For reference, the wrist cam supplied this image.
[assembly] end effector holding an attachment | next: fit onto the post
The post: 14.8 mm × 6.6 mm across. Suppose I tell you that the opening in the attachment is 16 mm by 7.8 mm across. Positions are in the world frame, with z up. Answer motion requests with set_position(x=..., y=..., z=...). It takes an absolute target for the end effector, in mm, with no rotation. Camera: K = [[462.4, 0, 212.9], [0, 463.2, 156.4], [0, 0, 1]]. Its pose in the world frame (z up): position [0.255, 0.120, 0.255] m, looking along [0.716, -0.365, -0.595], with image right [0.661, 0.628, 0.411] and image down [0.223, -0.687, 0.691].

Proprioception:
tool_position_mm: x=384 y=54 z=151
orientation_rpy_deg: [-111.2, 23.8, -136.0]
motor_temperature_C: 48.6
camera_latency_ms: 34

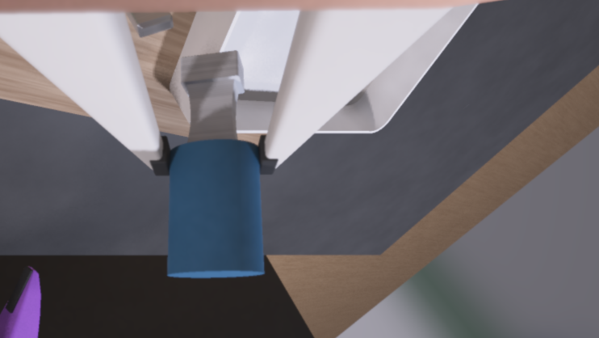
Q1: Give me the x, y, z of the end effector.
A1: x=384 y=54 z=151

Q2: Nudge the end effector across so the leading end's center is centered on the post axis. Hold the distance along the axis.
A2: set_position(x=365, y=50, z=151)
